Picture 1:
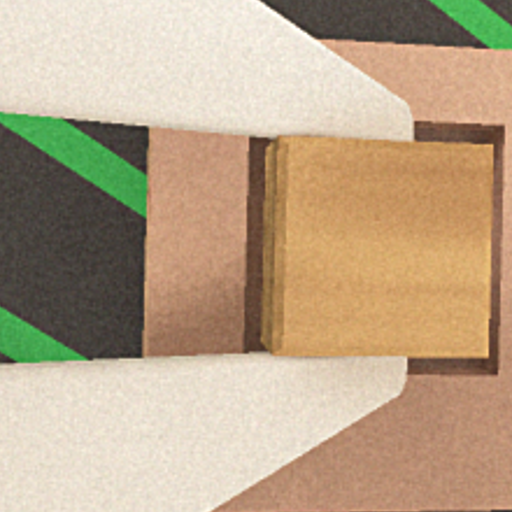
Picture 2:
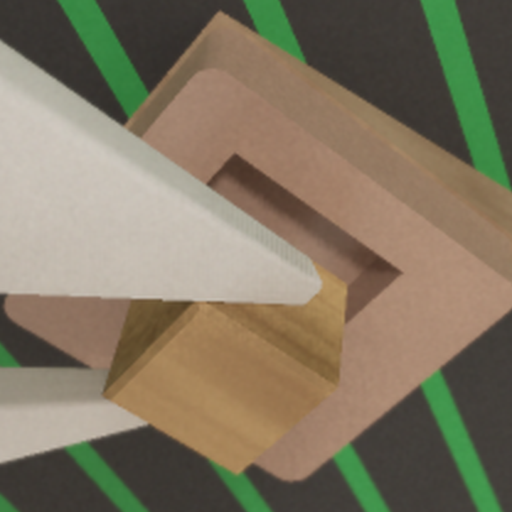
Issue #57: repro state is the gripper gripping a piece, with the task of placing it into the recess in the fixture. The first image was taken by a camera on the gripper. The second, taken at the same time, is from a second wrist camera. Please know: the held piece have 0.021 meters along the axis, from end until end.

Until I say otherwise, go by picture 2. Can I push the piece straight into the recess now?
Yes. It's lined up and straight, so guide it straight in.
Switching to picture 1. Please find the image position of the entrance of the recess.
[376, 247]
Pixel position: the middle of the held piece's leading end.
[359, 247]
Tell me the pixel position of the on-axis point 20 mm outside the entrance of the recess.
[403, 247]
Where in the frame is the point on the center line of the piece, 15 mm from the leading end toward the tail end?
[377, 248]
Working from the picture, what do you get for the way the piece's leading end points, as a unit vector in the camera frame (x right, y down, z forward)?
[-0.24, -0.01, 0.97]
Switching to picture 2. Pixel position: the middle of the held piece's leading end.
[240, 284]
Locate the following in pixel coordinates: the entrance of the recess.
[257, 278]
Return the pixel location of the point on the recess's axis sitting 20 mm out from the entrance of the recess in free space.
[238, 382]
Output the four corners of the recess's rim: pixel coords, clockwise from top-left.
[234, 152], [403, 272], [276, 386], [113, 284]
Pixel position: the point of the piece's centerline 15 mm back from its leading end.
[224, 362]
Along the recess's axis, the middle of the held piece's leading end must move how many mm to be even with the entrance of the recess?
3.1 mm
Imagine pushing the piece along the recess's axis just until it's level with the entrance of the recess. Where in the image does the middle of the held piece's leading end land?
[243, 270]
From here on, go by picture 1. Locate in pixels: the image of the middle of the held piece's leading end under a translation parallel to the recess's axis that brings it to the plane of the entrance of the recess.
[355, 247]
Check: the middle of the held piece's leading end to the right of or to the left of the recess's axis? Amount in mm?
2.1 mm left
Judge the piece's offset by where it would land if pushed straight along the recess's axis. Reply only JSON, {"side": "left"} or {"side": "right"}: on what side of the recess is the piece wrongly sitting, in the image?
{"side": "left"}
